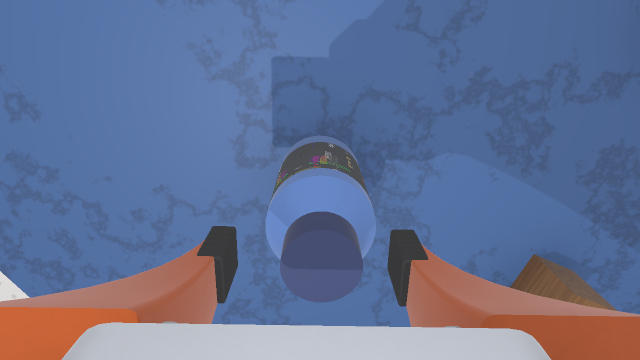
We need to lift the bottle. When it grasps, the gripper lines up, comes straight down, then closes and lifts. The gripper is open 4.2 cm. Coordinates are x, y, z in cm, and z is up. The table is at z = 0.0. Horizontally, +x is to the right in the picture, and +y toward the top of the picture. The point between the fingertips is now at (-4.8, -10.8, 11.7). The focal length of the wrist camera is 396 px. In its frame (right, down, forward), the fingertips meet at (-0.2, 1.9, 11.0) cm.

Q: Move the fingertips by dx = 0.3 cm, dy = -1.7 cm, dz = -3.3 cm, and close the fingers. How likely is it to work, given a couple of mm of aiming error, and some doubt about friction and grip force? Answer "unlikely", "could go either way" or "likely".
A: likely
